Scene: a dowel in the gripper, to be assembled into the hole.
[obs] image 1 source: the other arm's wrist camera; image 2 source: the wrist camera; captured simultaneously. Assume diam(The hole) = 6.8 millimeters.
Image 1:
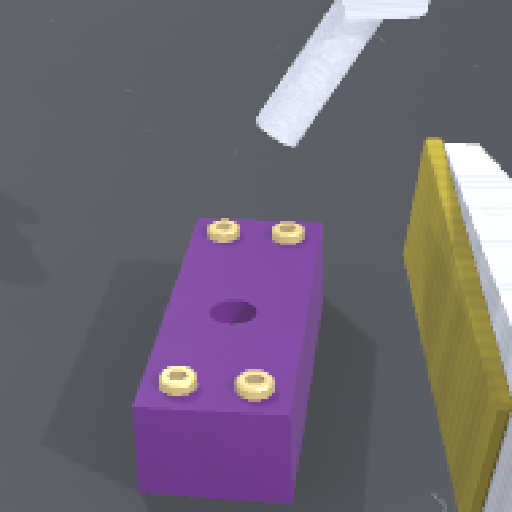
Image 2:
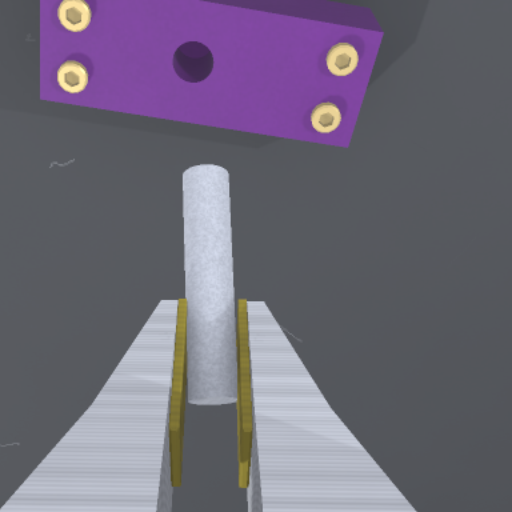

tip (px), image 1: [275, 131]
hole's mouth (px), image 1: [233, 312]
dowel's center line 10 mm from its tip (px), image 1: [317, 71]
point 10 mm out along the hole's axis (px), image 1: [230, 249]
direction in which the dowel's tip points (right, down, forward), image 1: [-0.51, 0.79, 0.34]
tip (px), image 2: [205, 175]
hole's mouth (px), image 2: [193, 62]
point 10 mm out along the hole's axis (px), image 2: [191, 85]
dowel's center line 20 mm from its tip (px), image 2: [210, 311]
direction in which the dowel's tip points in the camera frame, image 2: [-0.03, -0.96, 0.27]
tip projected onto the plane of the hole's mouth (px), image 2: [208, 102]
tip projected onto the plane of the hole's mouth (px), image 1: [279, 301]

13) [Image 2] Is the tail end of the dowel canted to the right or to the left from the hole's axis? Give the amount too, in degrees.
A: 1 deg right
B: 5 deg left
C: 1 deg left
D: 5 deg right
D

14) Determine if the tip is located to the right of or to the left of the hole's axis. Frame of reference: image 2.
right

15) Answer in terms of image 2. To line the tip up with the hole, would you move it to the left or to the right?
left

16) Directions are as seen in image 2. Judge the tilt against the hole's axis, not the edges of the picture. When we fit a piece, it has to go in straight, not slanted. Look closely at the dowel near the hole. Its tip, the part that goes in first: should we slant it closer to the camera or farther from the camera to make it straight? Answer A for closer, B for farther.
B

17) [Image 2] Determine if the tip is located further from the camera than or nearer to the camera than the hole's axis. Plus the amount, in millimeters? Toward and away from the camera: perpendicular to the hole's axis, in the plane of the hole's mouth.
7 mm further

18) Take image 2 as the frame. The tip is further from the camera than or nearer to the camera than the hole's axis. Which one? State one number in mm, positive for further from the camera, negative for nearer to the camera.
7

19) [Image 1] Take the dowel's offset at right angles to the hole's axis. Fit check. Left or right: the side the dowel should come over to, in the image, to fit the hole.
Left

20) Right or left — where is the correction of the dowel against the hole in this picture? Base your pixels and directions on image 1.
Left

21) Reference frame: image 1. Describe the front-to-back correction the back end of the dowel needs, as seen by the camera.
Leaning toward the camera

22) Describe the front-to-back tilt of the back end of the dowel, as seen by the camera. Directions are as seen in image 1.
Leaning away from the camera
